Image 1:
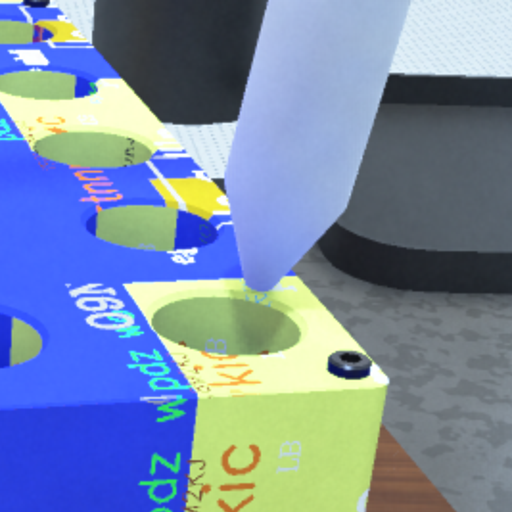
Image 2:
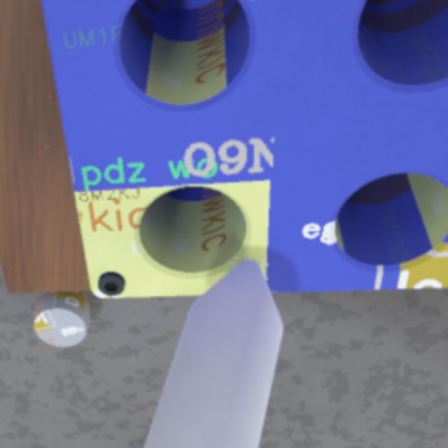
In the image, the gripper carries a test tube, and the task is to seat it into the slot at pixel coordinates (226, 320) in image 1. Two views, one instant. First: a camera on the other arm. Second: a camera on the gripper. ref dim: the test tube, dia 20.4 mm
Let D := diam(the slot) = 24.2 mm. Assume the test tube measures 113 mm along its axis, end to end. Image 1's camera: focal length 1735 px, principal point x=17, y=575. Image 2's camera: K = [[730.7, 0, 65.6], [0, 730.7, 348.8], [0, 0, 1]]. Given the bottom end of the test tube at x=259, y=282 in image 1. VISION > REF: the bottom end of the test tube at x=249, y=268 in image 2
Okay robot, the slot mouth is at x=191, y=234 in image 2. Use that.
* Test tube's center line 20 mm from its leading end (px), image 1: x=288, y=179
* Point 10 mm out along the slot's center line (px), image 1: x=233, y=262
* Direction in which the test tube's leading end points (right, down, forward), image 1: [-0.14, 0.71, 0.69]
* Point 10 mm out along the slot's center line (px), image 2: x=191, y=261
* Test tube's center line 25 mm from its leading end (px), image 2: x=228, y=346
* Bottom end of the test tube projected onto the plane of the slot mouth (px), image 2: x=249, y=266
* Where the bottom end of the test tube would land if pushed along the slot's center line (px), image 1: x=258, y=286
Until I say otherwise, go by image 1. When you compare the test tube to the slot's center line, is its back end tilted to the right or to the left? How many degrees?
7° right
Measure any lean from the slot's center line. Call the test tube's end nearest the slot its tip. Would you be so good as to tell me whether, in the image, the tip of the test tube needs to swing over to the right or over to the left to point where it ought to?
It needs to swing 7° over to the right.
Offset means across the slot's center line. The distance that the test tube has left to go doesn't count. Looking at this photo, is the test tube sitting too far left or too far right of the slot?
It's sitting too far right.
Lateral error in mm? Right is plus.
4.5 mm
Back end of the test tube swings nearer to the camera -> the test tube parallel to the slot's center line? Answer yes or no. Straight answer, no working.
No
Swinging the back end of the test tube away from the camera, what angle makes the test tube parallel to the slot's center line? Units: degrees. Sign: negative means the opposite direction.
10
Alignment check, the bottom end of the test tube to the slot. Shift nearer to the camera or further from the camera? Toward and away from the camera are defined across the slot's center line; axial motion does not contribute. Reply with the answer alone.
Nearer
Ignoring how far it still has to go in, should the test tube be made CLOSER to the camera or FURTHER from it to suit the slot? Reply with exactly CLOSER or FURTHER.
CLOSER
